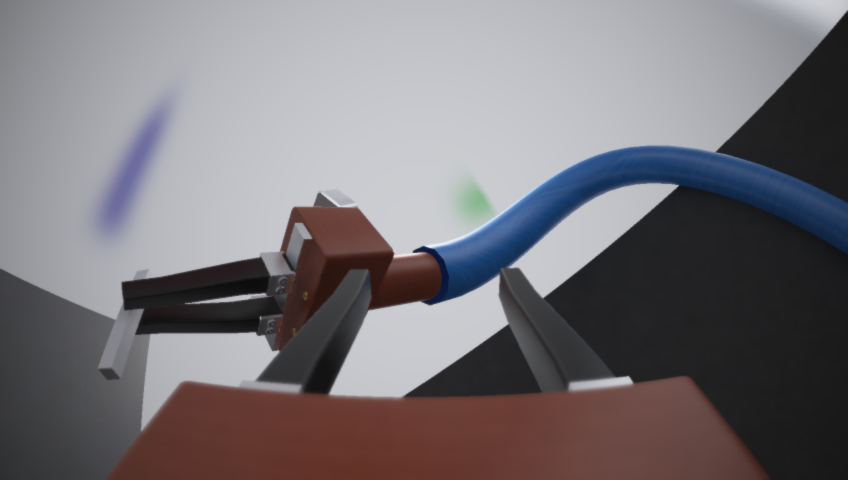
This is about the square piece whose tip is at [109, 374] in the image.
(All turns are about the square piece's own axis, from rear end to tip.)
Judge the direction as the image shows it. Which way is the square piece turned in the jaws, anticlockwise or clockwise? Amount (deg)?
27° anticlockwise
